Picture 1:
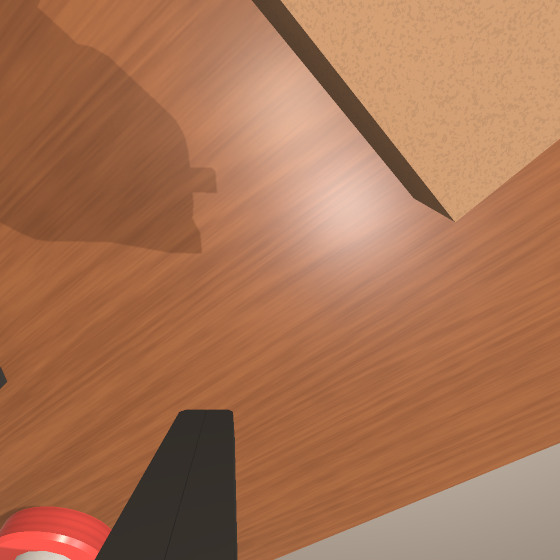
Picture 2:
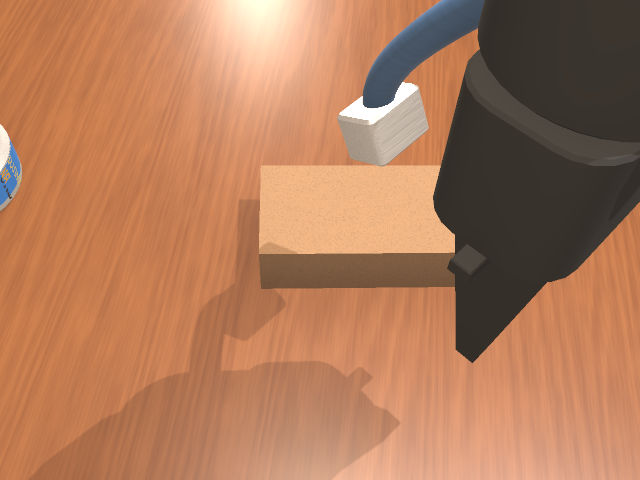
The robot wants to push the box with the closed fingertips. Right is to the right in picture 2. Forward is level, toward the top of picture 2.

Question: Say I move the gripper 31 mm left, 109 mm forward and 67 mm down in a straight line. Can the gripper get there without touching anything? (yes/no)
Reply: no
